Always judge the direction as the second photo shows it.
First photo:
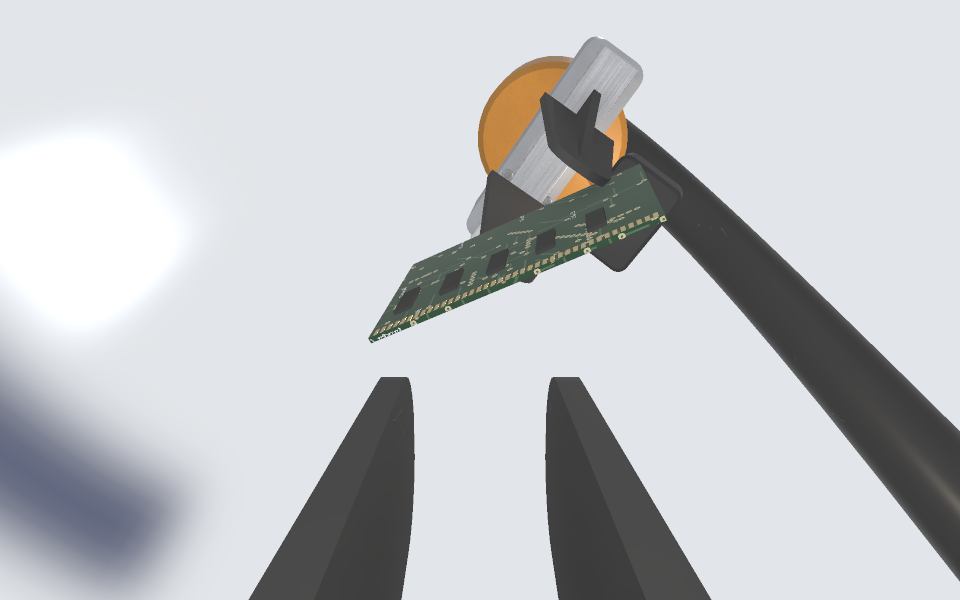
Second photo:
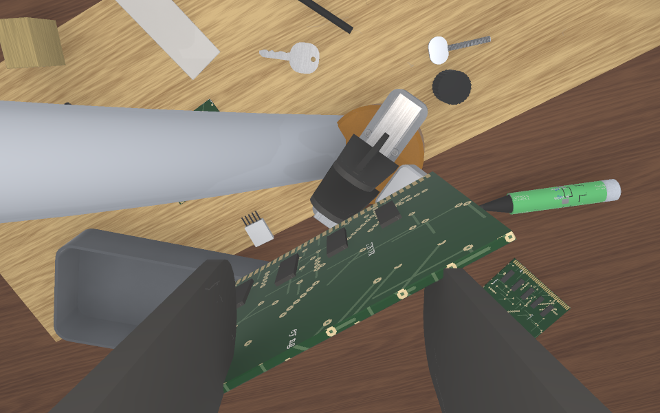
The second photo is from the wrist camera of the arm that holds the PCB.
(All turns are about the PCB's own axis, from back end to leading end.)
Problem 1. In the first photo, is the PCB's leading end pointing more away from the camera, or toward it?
toward
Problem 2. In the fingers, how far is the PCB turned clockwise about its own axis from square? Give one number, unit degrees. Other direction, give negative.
-30
